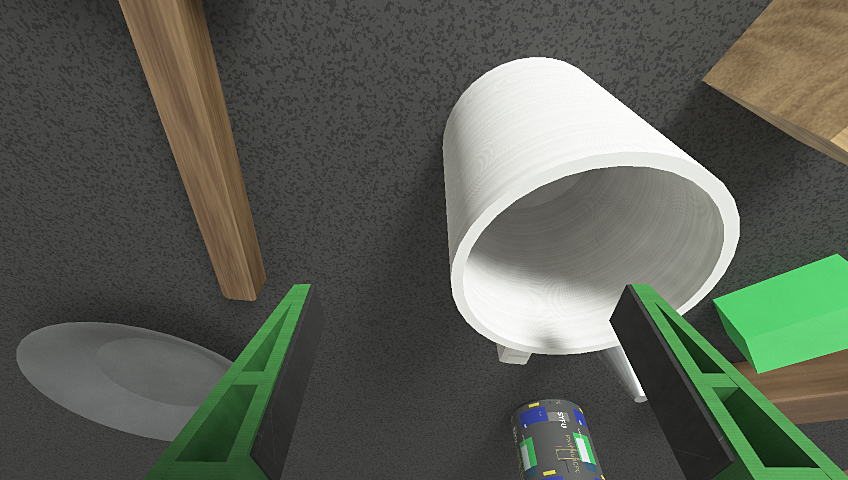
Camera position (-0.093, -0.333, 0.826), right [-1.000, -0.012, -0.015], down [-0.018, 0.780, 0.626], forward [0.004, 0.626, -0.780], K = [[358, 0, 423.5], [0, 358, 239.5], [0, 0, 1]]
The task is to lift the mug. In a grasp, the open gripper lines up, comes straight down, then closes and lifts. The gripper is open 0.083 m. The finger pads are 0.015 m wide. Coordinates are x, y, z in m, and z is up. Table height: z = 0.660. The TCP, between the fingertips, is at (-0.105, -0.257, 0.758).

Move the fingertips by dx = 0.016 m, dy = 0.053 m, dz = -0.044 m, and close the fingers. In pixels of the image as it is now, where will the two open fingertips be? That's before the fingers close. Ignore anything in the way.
(328, 307) and (504, 307)

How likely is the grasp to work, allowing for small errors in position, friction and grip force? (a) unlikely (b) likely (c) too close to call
a

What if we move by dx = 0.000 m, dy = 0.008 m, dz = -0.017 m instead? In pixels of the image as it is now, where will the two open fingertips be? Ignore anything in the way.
(337, 278) and (587, 278)

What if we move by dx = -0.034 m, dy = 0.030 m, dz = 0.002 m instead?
(435, 370) and (690, 371)

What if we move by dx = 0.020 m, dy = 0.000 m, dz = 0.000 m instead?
(250, 301) and (544, 301)

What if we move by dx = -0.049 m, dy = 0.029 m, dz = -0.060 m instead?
(467, 247) and (648, 247)

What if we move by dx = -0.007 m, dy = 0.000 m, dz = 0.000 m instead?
(346, 303) and (643, 303)

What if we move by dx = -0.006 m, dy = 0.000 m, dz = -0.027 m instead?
(358, 242) and (603, 242)
